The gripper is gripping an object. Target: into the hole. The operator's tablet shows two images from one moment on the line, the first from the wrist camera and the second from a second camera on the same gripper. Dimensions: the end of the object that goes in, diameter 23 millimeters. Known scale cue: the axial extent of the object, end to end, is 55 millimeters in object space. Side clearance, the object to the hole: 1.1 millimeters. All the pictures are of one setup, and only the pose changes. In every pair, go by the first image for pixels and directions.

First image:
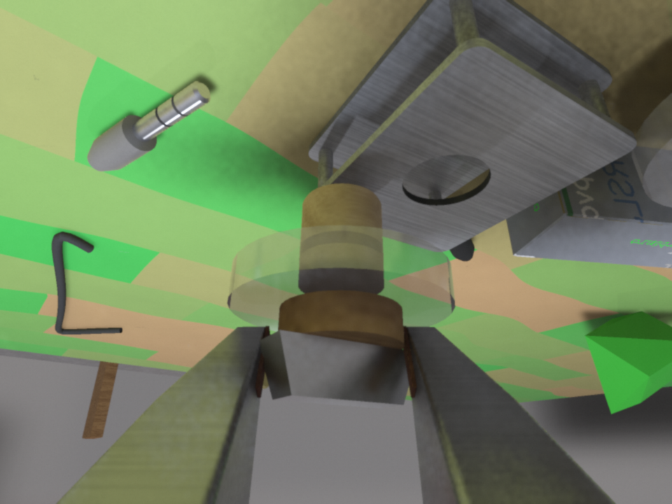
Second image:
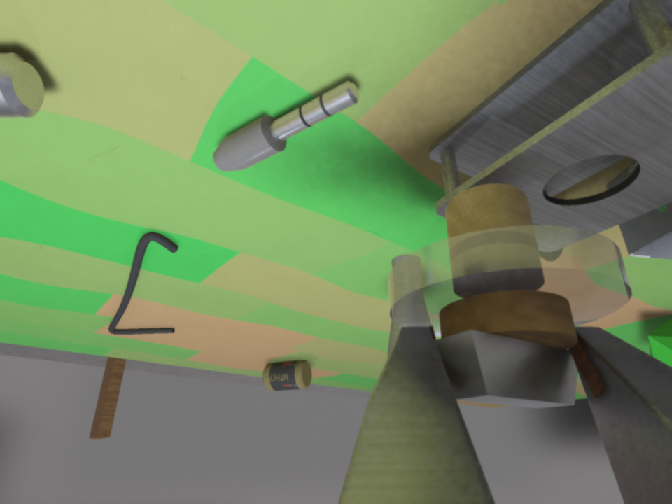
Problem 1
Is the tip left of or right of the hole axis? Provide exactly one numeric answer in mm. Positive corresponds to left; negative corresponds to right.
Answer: 30.3
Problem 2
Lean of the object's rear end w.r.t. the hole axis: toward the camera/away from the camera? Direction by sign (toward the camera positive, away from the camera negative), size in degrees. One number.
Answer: -1

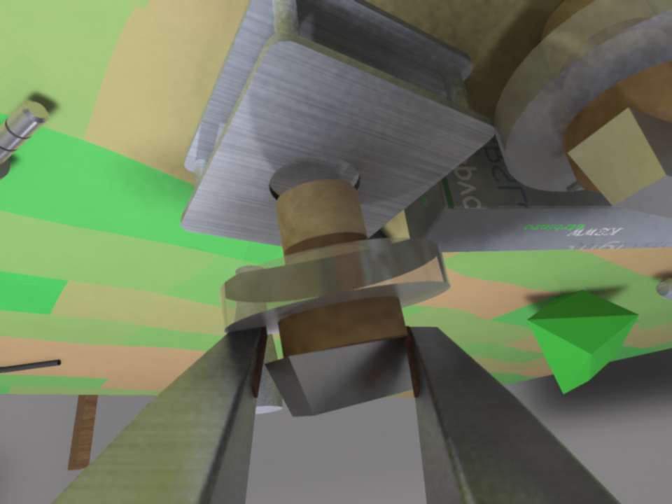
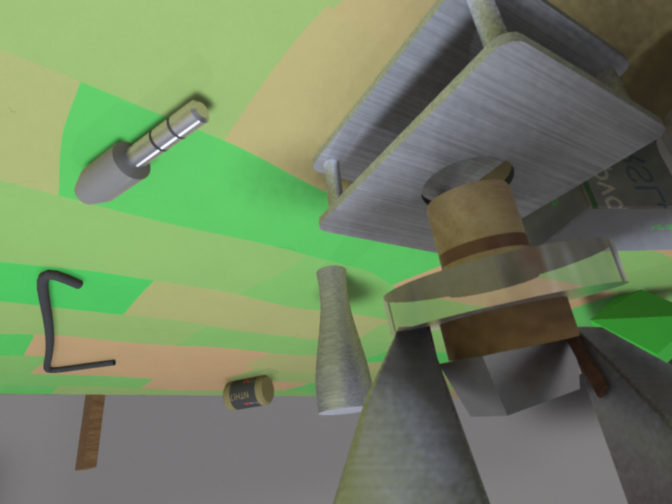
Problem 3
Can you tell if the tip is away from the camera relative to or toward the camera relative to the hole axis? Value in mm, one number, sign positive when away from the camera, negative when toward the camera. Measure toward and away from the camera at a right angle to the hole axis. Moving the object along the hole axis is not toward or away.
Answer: 2.2
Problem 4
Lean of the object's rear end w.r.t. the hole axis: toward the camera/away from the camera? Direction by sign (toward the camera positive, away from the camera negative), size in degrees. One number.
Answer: -11

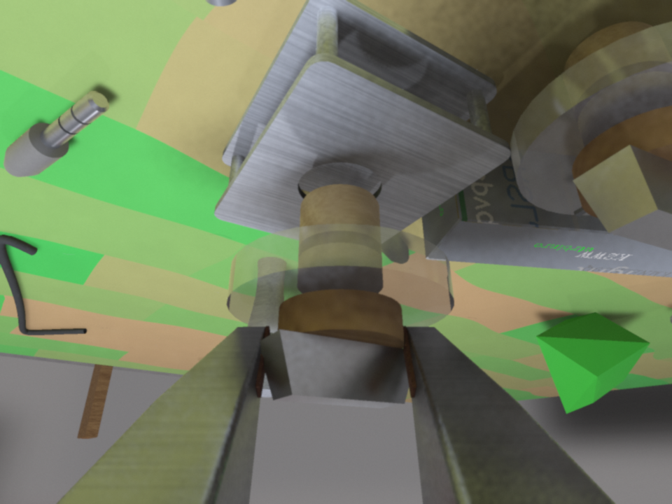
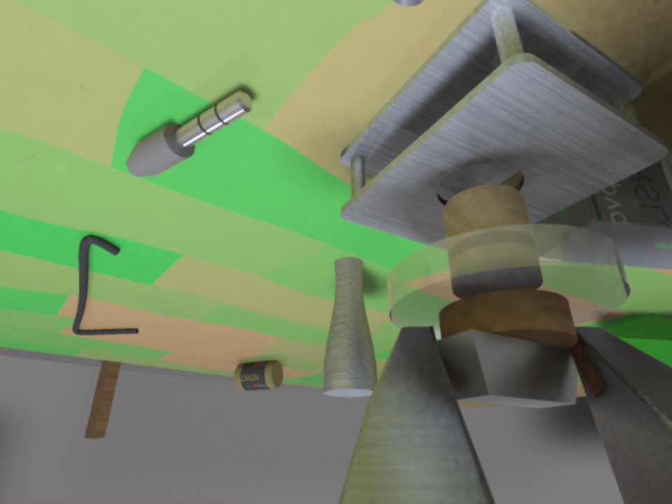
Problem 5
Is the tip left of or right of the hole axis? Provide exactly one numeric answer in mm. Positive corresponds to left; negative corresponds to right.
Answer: 0.0
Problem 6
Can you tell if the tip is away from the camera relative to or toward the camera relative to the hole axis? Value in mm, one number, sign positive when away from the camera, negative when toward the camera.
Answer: 0.0
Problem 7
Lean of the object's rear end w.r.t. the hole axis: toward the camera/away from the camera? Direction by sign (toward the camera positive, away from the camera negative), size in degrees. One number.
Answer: 0
